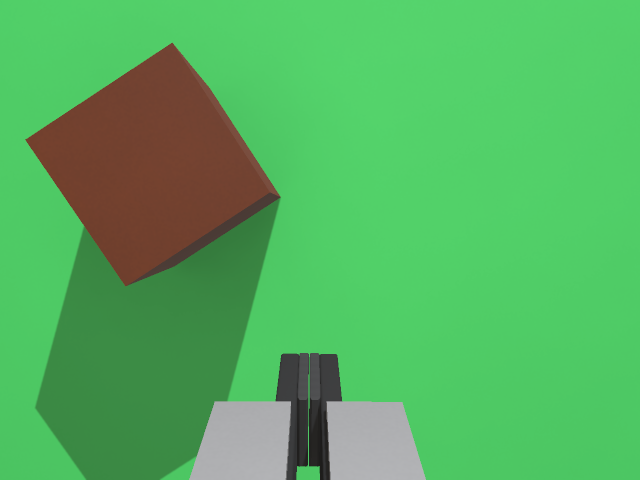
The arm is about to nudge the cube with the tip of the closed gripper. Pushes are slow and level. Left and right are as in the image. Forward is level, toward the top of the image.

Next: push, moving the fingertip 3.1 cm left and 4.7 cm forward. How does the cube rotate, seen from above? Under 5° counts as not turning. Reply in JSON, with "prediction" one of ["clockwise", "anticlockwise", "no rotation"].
{"prediction": "no rotation"}
